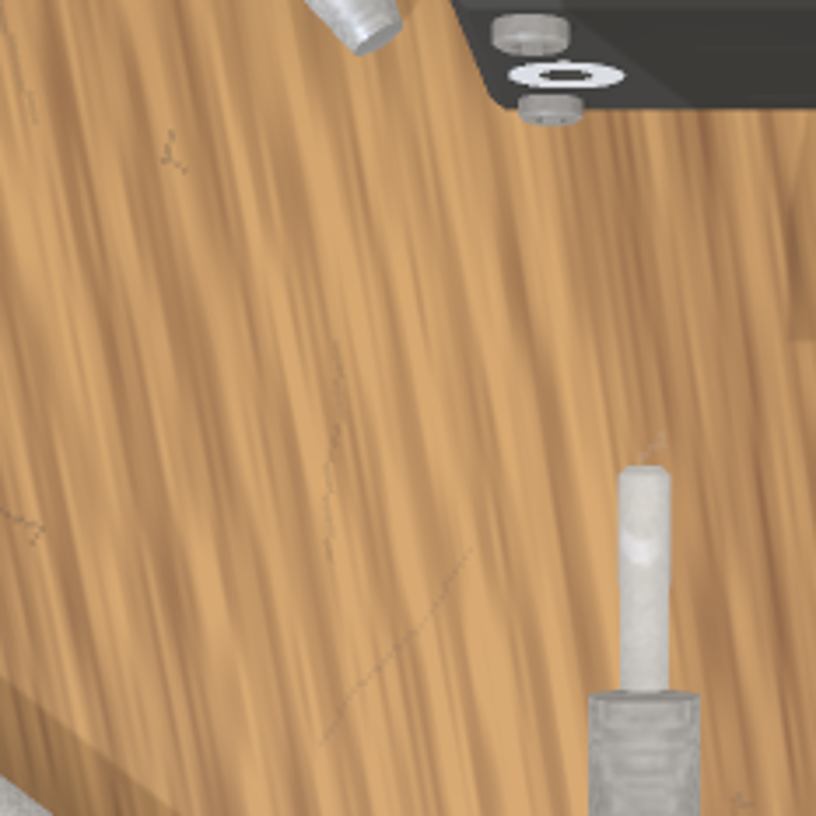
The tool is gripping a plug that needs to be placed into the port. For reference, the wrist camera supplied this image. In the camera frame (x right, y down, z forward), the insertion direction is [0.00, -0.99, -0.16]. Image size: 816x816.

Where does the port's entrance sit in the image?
[566, 75]

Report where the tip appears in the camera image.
[644, 466]

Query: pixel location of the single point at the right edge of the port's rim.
[593, 75]

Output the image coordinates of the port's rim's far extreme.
[567, 81]

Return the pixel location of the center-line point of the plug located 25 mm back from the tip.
[644, 782]

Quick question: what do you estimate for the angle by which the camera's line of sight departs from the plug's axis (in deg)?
90°

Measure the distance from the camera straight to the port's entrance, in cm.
14.9 cm

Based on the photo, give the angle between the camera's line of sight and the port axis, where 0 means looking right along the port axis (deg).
78°

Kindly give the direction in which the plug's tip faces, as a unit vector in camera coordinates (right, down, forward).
[0.00, -0.99, -0.16]

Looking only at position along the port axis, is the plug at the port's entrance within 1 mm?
no

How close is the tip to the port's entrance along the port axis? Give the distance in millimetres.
29.8 mm

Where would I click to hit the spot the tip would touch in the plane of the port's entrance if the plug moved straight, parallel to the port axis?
[644, 64]

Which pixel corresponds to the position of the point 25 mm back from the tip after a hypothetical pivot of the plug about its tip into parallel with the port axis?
[644, 782]

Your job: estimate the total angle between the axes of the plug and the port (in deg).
0°
